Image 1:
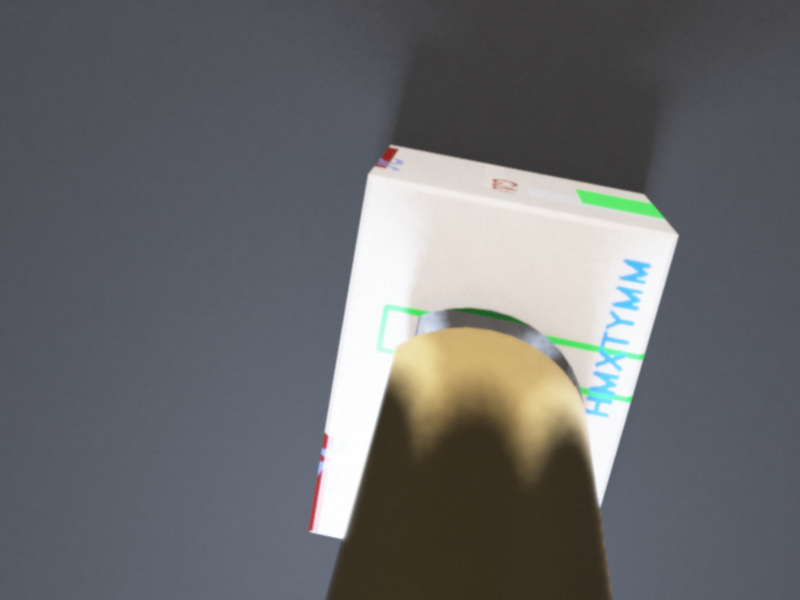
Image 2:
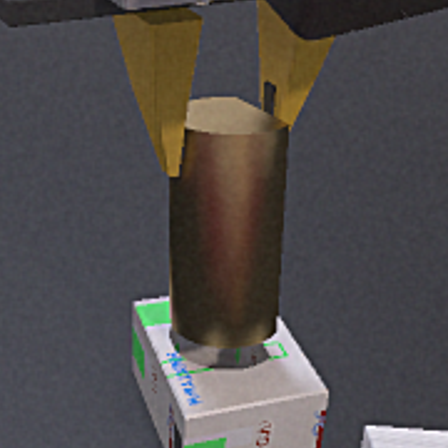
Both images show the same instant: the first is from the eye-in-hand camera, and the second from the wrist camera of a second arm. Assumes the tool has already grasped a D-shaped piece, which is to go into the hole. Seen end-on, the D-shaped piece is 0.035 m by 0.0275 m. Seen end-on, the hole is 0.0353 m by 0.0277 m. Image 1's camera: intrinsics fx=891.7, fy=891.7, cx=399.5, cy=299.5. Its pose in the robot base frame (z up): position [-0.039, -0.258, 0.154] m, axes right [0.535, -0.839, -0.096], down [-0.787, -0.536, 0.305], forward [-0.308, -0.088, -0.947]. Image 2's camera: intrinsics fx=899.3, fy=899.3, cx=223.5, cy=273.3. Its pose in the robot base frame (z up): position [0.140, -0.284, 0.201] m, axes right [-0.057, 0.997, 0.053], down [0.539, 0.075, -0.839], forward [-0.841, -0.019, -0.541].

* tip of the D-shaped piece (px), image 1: (466, 436)
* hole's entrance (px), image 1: (466, 417)
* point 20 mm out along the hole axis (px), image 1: (462, 483)
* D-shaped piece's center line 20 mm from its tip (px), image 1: (457, 522)
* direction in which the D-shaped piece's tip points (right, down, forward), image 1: [0.12, -0.40, 0.91]
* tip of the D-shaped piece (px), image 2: (225, 318)
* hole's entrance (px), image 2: (224, 335)
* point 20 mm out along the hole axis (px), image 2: (228, 282)
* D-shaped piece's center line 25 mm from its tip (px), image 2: (227, 246)
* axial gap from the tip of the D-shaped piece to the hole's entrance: 6.3 mm
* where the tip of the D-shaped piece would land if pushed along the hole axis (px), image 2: (224, 335)
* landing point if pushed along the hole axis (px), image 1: (467, 417)
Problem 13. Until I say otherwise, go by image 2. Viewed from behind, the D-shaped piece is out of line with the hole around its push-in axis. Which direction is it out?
Counterclockwise
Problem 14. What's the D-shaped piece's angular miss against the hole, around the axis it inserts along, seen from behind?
10.8 degrees counterclockwise
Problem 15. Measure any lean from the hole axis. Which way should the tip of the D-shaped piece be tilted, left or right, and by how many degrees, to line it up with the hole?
Left, 1.9 degrees
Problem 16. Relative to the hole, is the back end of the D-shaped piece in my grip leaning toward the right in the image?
No
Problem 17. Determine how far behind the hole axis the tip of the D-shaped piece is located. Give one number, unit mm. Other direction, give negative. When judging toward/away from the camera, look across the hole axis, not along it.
0.0
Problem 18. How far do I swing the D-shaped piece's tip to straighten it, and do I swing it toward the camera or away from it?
5.7°, away from the camera
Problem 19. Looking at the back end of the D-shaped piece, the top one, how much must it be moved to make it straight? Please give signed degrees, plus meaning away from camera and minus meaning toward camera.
-5.7°
